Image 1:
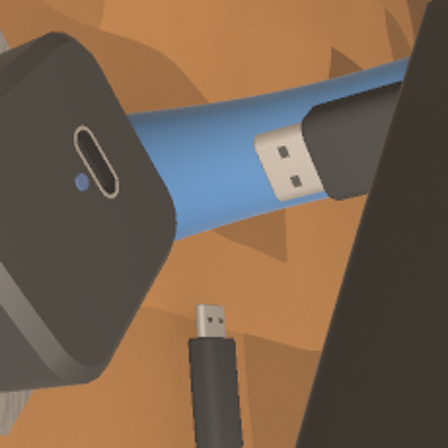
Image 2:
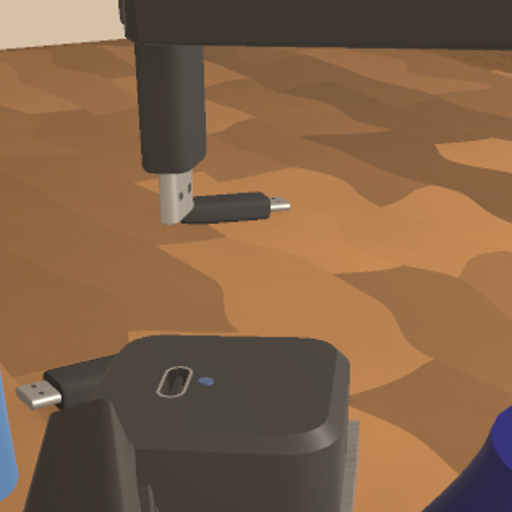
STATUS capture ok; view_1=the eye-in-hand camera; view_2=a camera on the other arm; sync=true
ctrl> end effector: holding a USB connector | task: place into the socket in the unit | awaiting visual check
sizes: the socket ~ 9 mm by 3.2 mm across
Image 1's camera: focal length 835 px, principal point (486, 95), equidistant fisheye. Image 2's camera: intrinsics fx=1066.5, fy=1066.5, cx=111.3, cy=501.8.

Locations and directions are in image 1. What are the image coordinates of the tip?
(267, 168)
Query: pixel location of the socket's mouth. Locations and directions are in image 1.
(96, 162)
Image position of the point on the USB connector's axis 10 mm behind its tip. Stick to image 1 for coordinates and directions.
(346, 147)
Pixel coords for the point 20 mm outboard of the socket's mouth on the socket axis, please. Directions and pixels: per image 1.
(231, 122)
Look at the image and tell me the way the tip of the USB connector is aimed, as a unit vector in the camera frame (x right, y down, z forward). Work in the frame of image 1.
[-0.95, 0.26, 0.20]
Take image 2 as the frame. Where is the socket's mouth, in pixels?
(175, 381)
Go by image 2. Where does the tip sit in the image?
(177, 216)
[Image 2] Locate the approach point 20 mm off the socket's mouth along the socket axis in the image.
(167, 243)
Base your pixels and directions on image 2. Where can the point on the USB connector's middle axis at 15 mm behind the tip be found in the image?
(171, 100)
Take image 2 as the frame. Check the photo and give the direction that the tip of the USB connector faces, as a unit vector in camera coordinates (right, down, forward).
[0.08, 0.84, 0.53]
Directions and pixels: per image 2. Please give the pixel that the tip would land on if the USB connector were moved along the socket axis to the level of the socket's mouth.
(184, 361)
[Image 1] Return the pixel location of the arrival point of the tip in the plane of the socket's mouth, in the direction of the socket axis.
(122, 207)
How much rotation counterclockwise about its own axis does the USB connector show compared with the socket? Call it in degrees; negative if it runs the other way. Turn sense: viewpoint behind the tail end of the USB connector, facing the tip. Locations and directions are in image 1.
-8
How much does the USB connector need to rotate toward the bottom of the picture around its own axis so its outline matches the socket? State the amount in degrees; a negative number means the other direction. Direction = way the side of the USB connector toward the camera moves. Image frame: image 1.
8
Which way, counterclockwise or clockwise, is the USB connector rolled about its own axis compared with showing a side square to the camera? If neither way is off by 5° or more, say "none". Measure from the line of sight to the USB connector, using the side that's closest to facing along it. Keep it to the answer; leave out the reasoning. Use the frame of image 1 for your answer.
counterclockwise
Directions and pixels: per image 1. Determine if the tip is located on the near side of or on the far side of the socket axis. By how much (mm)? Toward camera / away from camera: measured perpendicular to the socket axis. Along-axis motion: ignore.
3 mm to the far side
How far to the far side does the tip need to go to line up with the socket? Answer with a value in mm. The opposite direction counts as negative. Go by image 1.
-3
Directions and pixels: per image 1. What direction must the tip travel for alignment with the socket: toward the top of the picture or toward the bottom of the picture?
up
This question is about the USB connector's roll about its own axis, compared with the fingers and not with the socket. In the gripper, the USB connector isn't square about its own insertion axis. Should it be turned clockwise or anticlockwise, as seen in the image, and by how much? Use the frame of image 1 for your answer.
anticlockwise, 24°
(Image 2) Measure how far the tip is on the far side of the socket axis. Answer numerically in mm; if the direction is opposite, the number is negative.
6
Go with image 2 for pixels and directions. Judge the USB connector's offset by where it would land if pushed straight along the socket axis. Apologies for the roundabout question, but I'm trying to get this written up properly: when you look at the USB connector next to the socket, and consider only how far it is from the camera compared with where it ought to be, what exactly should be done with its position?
Move it closer to the camera
